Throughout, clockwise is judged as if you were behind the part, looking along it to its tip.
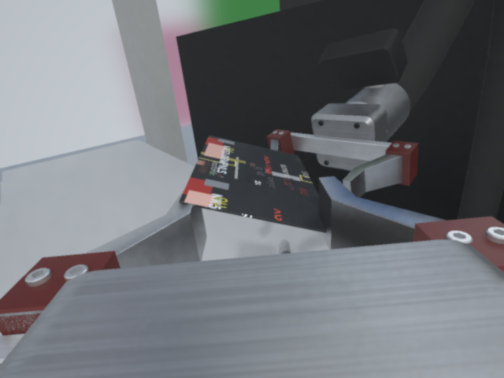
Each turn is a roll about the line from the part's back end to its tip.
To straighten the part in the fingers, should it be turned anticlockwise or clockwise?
anticlockwise
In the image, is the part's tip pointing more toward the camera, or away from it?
away
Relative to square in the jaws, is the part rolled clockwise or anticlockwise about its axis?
clockwise
